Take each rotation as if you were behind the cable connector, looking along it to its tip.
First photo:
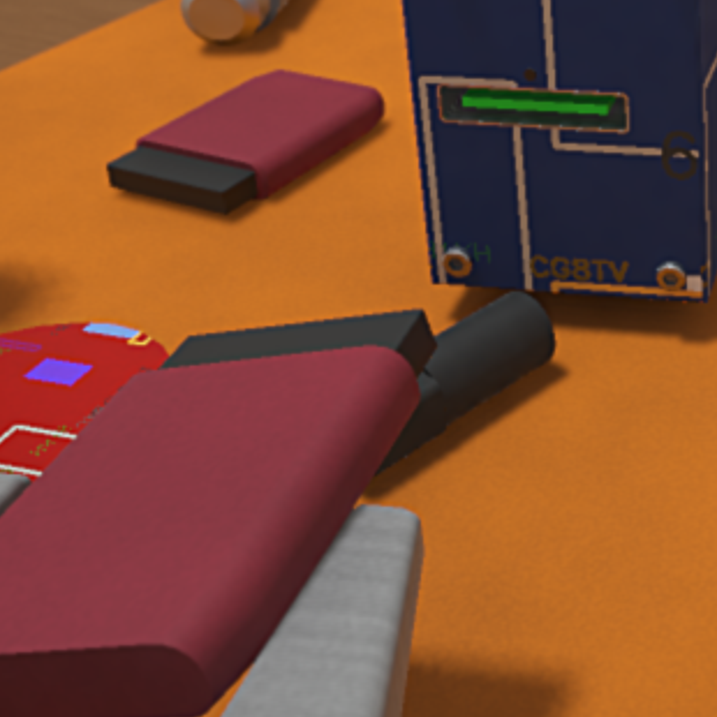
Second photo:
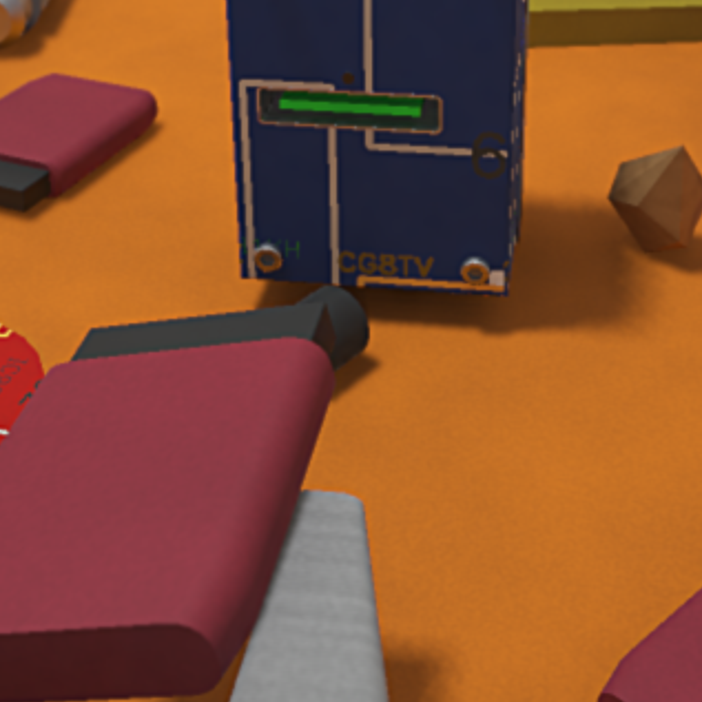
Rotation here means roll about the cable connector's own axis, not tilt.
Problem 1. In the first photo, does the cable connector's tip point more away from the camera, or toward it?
Away

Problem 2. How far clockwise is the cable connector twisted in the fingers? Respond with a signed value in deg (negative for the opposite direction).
-13
